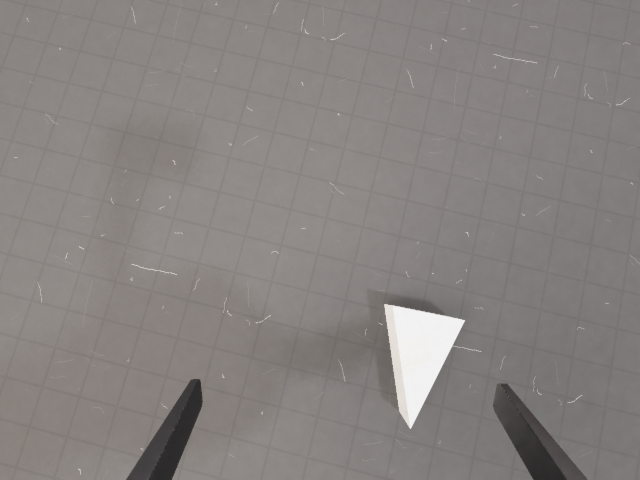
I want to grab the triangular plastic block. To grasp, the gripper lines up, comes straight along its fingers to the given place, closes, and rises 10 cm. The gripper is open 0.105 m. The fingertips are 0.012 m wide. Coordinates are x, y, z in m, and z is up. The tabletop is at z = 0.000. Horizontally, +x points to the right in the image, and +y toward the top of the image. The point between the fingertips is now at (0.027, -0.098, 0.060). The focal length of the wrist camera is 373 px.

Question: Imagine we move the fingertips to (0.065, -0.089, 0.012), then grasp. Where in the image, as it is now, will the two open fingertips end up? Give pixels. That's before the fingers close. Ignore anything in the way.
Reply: (310, 345) and (526, 348)

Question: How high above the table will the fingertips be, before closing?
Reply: 0.012 m

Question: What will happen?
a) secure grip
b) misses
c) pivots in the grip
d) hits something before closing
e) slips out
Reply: a

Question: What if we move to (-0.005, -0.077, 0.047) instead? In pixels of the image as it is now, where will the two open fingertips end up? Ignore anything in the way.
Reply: (133, 328) and (396, 331)
